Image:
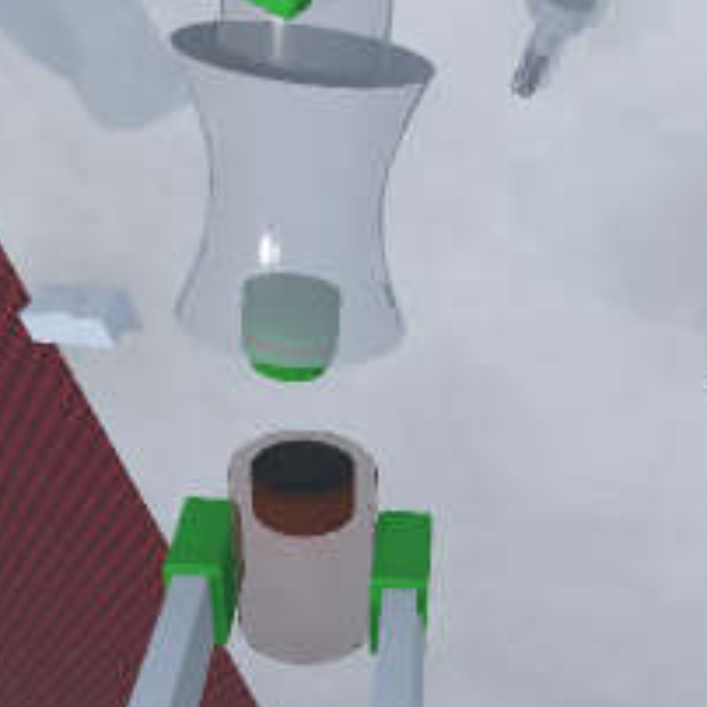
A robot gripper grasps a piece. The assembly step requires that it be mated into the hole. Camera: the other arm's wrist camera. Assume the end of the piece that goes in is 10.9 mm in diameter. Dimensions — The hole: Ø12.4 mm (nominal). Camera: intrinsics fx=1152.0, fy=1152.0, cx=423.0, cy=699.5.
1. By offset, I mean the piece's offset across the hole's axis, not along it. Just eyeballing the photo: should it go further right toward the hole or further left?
It should go further right.
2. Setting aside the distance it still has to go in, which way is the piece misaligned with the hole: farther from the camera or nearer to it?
Farther
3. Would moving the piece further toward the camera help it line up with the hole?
Yes
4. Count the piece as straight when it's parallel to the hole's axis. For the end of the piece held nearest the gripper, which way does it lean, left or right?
right
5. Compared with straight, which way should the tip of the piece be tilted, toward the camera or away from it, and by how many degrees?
Away from the camera, 2°
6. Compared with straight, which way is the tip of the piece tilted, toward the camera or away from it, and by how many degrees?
Toward the camera, 2°
